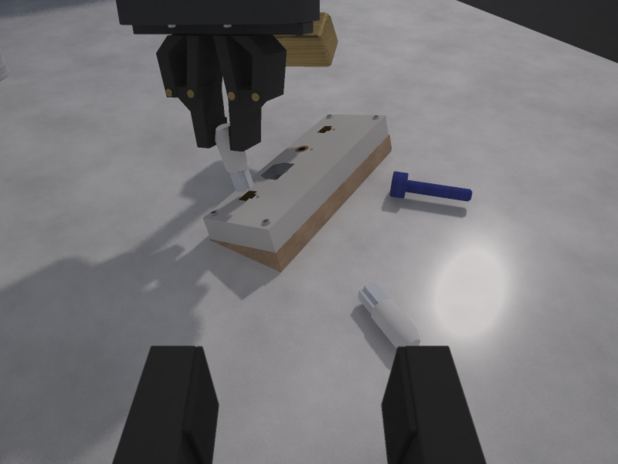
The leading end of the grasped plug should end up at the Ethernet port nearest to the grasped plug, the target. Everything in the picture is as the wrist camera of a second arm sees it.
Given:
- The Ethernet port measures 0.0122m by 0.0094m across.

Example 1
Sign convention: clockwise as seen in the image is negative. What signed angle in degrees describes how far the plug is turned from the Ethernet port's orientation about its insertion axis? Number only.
10

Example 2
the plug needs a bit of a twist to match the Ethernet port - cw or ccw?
cw

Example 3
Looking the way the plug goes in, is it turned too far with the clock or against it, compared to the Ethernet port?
Against it
